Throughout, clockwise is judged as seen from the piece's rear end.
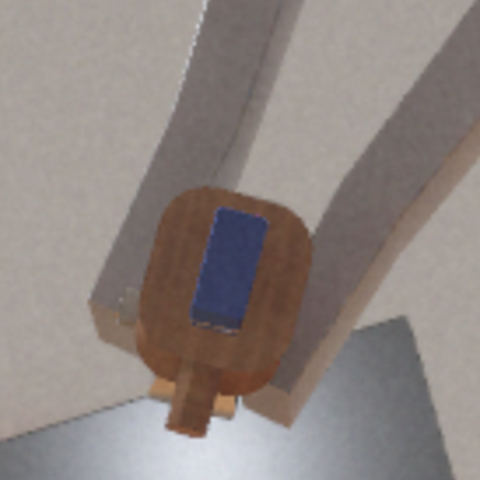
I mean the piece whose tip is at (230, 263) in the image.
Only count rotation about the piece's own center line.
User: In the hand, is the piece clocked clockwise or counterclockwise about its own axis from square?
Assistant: Clockwise
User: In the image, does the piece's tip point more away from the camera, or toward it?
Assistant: Toward
